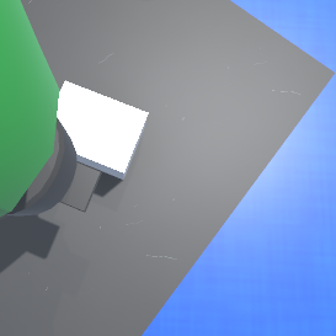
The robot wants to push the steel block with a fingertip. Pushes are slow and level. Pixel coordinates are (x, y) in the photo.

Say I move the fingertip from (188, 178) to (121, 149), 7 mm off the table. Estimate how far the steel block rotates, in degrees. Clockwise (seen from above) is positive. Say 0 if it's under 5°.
0
